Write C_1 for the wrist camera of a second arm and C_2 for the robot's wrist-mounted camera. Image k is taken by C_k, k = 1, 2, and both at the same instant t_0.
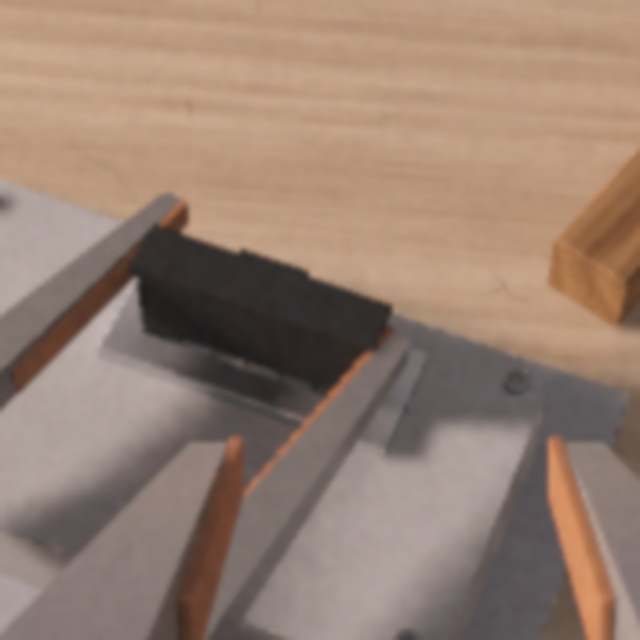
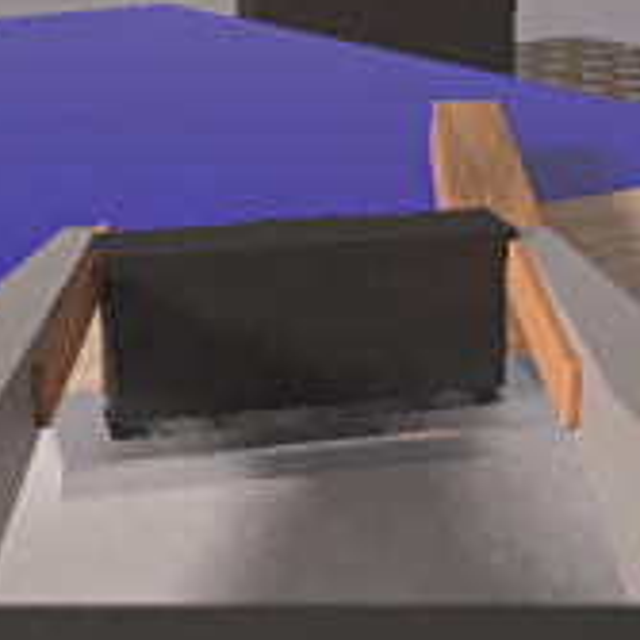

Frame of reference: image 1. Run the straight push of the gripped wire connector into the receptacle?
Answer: Yes. It's lined up and straight, so push it straight in.
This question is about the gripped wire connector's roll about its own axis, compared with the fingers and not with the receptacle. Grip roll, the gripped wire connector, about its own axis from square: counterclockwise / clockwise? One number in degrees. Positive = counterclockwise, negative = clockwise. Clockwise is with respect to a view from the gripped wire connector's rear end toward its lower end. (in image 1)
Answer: +14
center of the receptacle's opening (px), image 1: (263, 349)
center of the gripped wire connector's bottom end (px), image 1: (262, 344)
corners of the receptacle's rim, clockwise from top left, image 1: (164, 290), (386, 367), (365, 411), (140, 332)
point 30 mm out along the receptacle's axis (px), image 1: (258, 237)
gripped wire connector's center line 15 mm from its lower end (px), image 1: (260, 290)
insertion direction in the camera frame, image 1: [-0.03, 0.57, 0.82]
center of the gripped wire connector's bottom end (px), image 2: (304, 391)
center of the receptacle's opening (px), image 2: (305, 404)
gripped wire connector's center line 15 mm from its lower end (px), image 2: (304, 244)
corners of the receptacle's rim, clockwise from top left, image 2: (100, 406), (477, 372), (508, 403), (112, 441)
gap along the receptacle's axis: 1.4 mm
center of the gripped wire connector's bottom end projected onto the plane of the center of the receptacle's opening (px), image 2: (304, 404)
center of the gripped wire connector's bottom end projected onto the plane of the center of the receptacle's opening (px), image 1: (262, 349)
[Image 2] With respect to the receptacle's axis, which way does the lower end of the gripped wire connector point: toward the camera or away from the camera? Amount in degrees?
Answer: 0 degrees
